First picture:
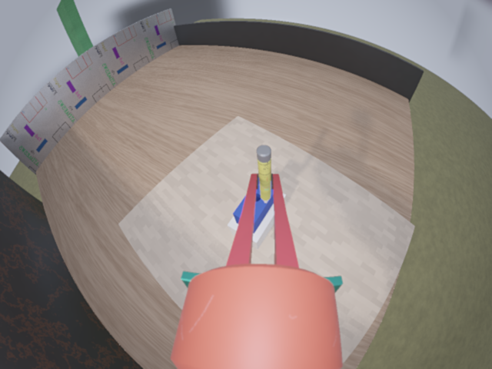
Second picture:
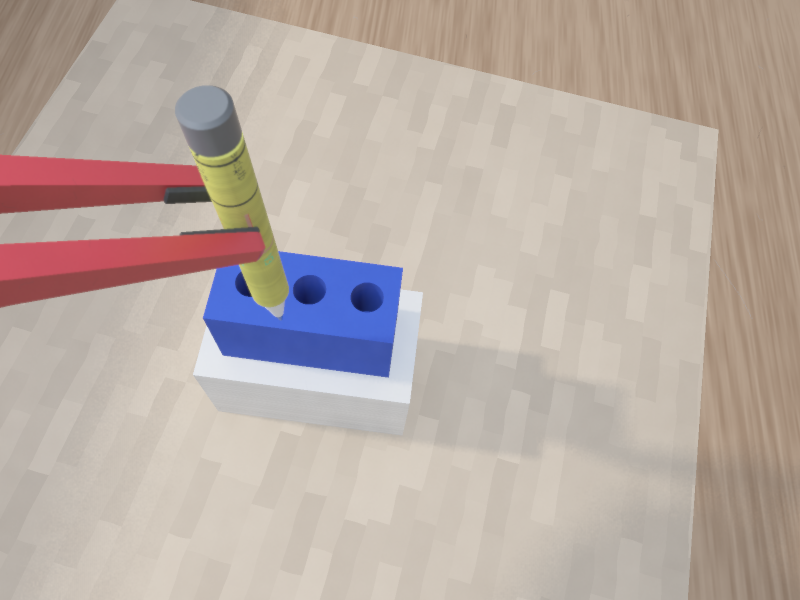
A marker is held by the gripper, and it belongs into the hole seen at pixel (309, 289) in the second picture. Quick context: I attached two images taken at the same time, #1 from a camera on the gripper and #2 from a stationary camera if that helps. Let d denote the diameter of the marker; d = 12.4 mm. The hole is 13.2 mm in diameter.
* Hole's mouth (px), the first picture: (256, 197)
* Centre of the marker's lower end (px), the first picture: (265, 203)
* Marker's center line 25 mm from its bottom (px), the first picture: (265, 195)
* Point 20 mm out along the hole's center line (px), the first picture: (255, 190)
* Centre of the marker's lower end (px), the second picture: (280, 319)
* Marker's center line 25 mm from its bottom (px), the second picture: (269, 288)
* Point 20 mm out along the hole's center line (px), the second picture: (305, 265)
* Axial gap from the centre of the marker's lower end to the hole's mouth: 12 mm
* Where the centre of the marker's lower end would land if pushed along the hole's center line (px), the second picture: (284, 331)
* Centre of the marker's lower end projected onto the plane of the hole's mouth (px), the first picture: (265, 207)
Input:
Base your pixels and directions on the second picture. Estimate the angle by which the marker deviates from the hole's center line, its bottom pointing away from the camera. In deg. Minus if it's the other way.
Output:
-0.9
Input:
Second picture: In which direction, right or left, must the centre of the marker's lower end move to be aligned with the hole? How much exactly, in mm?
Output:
13 mm right
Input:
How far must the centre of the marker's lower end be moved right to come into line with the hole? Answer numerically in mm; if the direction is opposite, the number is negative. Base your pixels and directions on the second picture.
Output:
13
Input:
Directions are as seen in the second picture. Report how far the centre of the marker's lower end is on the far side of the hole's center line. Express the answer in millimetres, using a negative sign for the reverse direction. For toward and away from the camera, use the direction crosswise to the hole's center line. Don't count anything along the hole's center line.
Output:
-15
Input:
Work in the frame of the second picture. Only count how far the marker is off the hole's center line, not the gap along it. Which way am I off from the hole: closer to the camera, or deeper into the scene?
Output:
Closer to the camera.
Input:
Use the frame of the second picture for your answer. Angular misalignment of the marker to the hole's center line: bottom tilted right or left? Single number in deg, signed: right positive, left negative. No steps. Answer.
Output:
2.0
